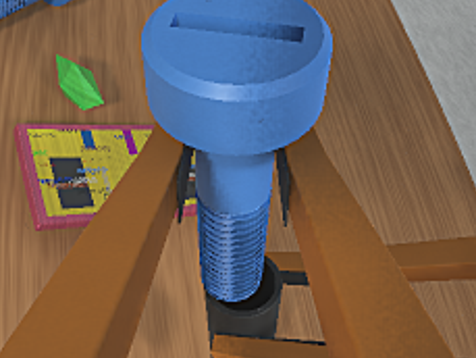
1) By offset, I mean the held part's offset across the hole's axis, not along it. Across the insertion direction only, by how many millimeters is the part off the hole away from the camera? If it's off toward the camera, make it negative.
+2.1 mm

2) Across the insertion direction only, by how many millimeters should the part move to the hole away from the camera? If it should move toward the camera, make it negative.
-2.1 mm

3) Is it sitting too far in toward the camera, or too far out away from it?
Too far out away from it

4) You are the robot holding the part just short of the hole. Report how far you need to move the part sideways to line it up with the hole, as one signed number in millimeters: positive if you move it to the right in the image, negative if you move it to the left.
+3.9 mm
